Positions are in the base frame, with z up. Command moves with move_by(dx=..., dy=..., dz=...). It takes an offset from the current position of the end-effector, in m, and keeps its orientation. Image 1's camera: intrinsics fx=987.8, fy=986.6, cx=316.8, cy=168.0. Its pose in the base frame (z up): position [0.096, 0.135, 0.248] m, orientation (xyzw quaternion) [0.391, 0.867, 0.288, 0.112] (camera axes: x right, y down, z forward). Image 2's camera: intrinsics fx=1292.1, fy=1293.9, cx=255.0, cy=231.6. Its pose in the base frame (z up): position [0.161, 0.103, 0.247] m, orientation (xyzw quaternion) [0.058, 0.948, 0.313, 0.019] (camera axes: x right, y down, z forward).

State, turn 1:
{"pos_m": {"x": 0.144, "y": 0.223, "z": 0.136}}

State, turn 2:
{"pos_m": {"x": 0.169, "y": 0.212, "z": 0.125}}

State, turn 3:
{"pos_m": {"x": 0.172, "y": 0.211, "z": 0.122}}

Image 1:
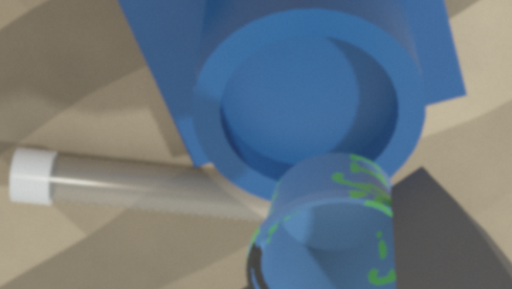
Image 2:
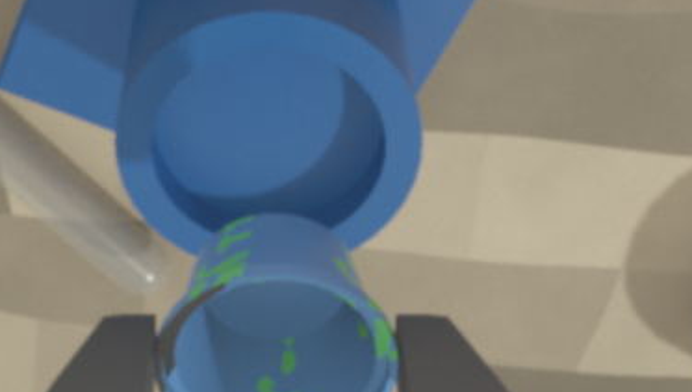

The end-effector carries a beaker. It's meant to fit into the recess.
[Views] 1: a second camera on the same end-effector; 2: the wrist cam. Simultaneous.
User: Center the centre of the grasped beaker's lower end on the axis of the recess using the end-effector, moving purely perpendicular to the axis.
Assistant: move_by(dx=0.000, dy=-0.005, dz=0.000)
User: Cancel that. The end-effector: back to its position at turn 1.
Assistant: move_by(dx=-0.028, dy=0.012, dz=0.014)
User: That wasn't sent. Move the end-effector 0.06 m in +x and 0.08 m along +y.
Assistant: move_by(dx=0.060, dy=0.080, dz=0.000)
